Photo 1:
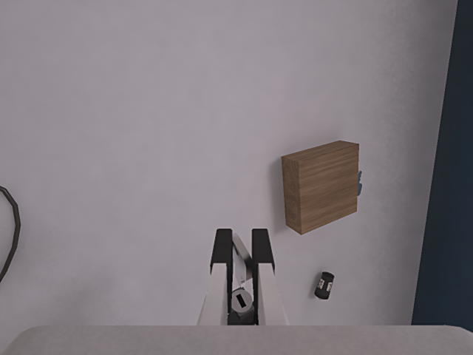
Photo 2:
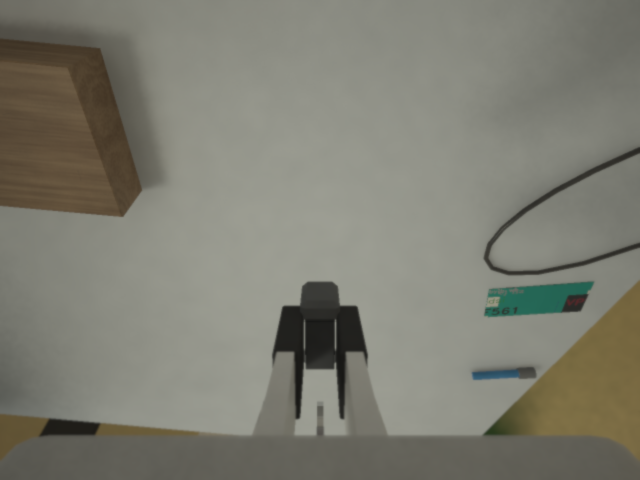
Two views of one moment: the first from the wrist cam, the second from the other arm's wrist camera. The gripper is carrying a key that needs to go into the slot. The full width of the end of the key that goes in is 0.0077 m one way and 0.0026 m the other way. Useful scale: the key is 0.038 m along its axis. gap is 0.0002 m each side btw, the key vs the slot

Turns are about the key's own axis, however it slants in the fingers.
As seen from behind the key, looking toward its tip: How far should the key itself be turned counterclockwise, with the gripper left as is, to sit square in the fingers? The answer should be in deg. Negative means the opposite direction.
-27
